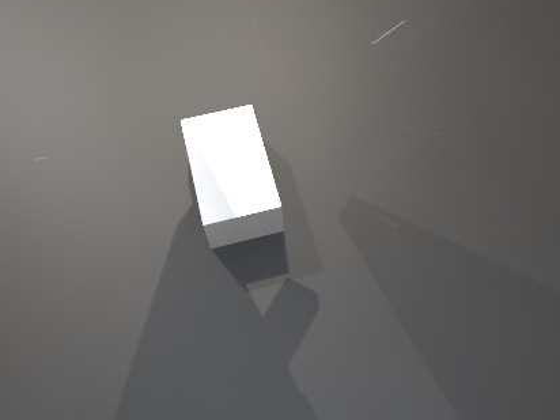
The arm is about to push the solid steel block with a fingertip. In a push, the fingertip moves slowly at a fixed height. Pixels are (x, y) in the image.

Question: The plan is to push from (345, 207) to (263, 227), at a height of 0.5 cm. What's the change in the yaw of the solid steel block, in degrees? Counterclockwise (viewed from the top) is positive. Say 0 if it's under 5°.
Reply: -21
